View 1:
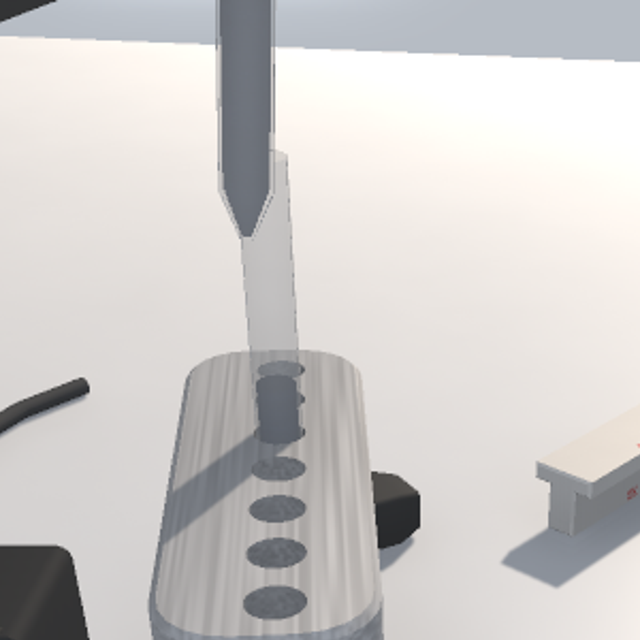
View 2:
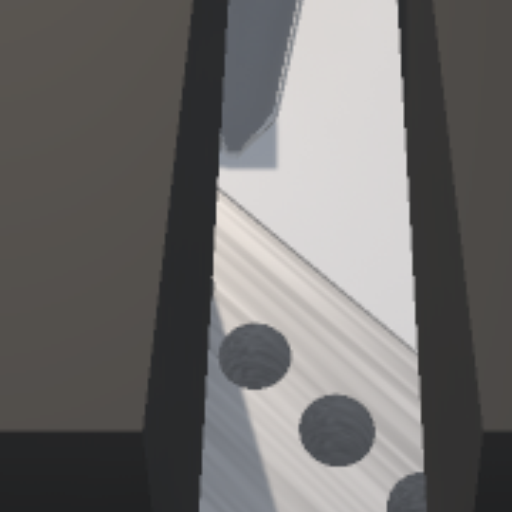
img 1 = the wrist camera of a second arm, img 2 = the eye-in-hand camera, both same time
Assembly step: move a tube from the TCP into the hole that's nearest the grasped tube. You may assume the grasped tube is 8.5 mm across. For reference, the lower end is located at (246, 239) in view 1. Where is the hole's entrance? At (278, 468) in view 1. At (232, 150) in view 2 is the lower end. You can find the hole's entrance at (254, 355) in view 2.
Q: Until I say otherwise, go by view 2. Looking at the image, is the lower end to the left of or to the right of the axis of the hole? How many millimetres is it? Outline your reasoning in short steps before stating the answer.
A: Lower end at (232, 150), hole at (254, 355)
Gap along the axis ≈ 39.5 mm
Pushed straight in, it lands at (226, 356)
Its miss has a component of 28.2 px left
Scale that way ≈ 7.73 px/mm
Offset = 28.2 / 7.73 = 3.6 mm
So: left, 3.6 mm
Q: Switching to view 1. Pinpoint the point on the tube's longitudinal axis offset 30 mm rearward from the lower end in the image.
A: (245, 40)
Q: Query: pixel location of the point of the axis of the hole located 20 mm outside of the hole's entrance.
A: (271, 360)
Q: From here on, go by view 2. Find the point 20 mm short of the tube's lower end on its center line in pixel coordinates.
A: (256, 26)
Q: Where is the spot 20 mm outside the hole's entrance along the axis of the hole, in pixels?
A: (259, 258)
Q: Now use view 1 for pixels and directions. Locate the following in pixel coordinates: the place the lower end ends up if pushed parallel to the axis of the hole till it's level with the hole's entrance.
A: (263, 462)
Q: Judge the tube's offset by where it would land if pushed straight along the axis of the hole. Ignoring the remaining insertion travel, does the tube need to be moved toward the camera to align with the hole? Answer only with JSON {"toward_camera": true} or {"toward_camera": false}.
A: {"toward_camera": true}
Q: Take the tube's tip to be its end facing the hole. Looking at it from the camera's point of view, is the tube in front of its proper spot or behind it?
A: behind
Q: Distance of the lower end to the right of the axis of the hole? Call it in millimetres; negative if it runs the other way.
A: -2.5
